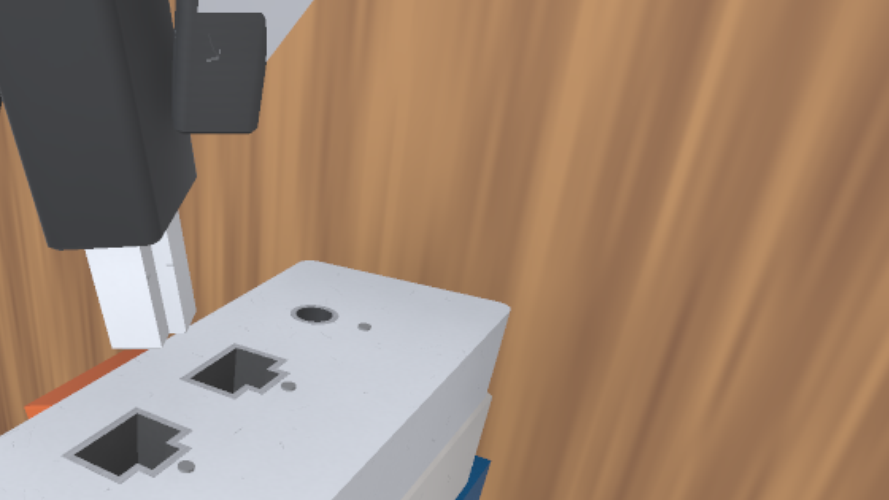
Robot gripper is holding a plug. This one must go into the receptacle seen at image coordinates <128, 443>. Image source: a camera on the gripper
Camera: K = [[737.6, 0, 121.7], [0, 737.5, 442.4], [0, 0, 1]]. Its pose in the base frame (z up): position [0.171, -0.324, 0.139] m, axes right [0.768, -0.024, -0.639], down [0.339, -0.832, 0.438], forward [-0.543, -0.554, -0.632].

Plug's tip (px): (150, 323)
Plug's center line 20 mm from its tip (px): (115, 171)
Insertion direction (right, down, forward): [0.02, 0.83, 0.55]
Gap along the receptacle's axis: 9.7 mm
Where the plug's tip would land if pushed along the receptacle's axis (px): (150, 389)

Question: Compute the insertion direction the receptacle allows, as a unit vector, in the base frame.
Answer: [0.00, -1.00, 0.00]

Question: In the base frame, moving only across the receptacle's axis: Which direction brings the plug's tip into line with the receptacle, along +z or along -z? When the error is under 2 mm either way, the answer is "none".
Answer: +z

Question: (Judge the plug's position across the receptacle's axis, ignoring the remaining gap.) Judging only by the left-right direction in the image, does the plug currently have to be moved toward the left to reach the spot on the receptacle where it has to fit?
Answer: Yes

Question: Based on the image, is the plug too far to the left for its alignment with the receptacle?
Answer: No

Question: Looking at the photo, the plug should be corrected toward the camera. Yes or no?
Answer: Yes

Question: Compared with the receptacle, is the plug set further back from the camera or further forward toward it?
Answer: Further back

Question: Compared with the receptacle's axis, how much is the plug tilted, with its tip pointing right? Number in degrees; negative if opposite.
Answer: 11.2

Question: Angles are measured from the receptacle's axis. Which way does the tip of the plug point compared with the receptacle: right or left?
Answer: Right

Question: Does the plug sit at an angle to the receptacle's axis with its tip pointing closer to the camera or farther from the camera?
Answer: Farther

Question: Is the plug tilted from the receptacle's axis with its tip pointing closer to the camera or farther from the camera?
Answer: Farther

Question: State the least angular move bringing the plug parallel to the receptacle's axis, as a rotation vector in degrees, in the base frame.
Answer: [-12, 0, -4]

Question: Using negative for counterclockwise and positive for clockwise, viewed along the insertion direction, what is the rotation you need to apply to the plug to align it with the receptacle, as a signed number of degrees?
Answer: +20.2°
